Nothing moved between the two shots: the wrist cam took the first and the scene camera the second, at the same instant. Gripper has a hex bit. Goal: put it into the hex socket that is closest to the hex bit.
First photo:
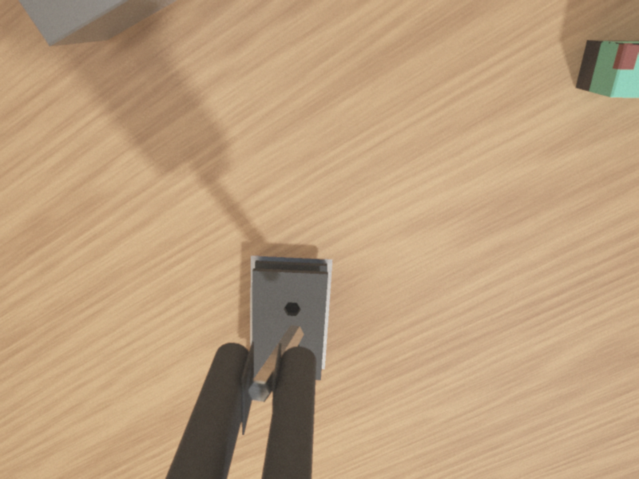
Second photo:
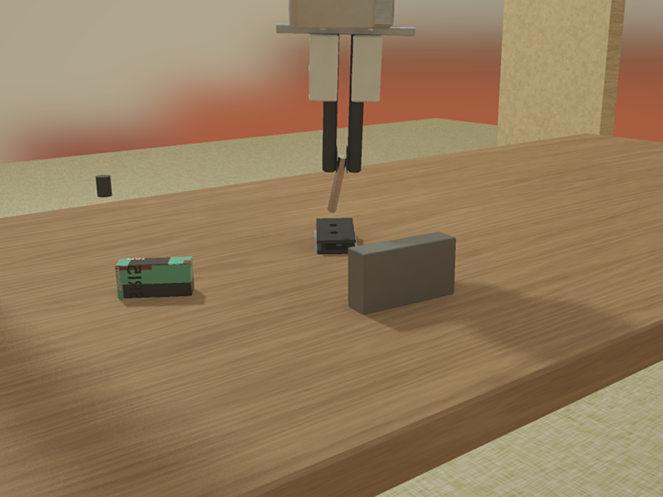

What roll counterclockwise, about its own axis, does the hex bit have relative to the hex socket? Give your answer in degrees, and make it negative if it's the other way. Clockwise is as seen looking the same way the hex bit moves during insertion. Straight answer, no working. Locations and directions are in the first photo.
0

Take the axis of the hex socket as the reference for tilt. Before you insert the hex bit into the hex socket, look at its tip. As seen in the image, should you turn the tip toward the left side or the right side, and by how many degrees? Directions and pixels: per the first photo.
The left side, 11 degrees

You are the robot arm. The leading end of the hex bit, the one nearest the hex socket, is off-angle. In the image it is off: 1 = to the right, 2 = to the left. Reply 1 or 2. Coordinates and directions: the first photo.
1

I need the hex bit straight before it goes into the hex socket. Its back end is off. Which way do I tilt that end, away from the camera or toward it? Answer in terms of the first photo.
Away from the camera.

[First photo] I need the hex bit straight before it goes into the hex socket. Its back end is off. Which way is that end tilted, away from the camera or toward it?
Toward the camera.

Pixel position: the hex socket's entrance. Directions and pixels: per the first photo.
x=292, y=309

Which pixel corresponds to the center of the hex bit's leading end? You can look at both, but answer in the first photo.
x=294, y=333

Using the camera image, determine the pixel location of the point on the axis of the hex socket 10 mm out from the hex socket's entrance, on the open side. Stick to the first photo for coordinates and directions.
x=291, y=321

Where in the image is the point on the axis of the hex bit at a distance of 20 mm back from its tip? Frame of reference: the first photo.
x=283, y=352

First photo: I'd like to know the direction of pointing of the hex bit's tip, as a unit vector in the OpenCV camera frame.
[0.16, -0.14, 0.98]

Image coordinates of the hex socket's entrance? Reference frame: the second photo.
x=334, y=232

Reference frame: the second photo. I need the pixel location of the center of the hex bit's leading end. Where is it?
x=331, y=211

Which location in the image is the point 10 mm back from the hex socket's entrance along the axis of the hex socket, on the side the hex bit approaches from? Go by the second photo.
x=333, y=221

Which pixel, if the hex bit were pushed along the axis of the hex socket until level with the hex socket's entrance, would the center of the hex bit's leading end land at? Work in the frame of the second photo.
x=331, y=232

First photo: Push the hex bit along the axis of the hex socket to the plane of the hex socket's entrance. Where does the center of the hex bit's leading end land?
x=296, y=309

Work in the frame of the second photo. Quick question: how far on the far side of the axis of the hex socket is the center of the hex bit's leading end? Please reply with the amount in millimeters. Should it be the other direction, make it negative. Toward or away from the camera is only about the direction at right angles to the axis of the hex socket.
0.0

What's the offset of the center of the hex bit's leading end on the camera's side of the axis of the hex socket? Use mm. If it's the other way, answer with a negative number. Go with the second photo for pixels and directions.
0.0

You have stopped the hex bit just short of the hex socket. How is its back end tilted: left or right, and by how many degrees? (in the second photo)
Right, 11°
